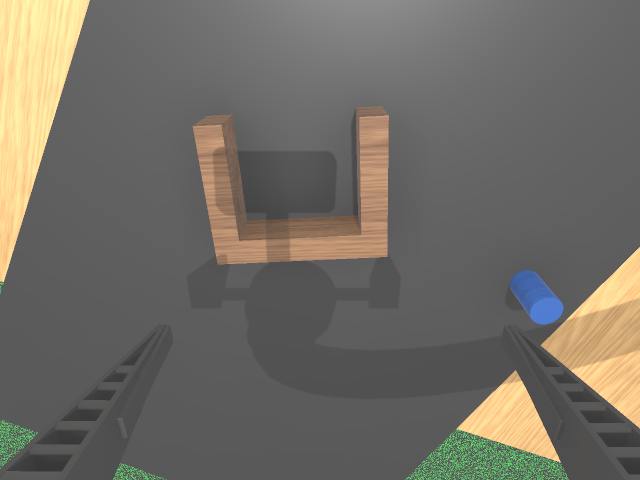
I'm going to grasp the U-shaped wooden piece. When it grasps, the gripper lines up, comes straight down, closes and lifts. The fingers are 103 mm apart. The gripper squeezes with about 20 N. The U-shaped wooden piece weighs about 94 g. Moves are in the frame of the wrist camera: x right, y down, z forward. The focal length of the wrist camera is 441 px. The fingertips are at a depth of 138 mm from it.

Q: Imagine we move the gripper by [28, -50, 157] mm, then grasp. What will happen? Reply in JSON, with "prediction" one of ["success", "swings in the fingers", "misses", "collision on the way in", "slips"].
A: {"prediction": "success"}

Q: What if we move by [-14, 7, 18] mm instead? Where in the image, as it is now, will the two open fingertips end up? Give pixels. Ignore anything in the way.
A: [150, 341] and [441, 341]

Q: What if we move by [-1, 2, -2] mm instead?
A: [168, 340] and [501, 340]

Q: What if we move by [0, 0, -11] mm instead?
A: [158, 341] and [518, 342]

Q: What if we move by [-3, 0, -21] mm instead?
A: [133, 350] and [523, 350]
